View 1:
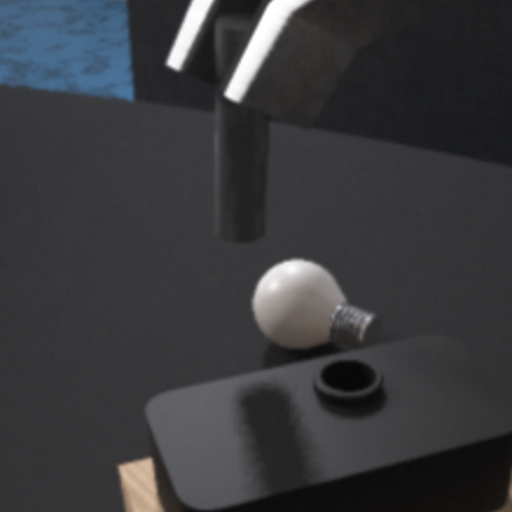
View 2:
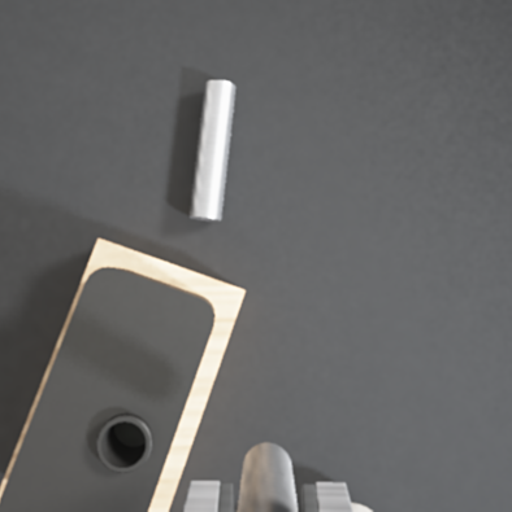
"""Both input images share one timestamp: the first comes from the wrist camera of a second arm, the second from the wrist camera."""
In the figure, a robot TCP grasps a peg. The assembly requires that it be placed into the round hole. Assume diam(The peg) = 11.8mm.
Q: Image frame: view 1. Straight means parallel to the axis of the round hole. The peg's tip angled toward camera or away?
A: away
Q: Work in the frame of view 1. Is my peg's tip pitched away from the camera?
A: Yes.
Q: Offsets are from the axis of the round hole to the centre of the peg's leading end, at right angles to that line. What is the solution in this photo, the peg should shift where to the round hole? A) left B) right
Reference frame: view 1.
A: B
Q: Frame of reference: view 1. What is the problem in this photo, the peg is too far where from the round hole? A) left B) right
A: A
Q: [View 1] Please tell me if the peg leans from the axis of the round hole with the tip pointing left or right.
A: Left
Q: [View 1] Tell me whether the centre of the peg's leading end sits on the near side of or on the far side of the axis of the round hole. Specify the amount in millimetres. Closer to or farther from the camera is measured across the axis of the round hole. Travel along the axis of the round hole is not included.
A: Far side, 30 mm
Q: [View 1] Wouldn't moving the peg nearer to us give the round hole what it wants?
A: Yes
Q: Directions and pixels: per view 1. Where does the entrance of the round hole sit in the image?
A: [348, 375]
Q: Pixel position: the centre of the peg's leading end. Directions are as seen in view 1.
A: [240, 230]
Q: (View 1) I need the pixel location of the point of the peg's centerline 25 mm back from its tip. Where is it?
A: [242, 134]
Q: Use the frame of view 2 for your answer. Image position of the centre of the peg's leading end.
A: [267, 468]
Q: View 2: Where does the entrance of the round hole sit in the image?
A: [123, 444]
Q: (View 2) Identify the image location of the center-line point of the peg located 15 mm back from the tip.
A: [267, 491]
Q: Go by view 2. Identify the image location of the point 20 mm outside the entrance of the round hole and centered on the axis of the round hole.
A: [109, 469]
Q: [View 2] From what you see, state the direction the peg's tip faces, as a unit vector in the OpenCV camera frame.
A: [0.04, 0.13, 0.99]
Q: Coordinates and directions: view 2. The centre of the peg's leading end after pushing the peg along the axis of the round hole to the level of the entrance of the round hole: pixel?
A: [260, 441]
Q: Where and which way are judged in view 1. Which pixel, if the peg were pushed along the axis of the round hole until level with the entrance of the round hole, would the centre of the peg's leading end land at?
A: [243, 306]
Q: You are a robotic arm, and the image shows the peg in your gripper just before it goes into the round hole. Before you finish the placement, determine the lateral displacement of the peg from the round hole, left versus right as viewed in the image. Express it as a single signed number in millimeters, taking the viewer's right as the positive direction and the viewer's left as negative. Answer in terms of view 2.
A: +38 mm
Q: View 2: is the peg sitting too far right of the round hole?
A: yes
